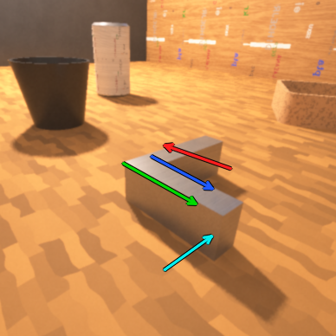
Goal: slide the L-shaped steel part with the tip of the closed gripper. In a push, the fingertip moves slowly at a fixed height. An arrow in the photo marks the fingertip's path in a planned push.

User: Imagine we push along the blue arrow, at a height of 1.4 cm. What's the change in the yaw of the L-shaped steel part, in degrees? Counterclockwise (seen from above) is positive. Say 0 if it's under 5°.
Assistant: -39
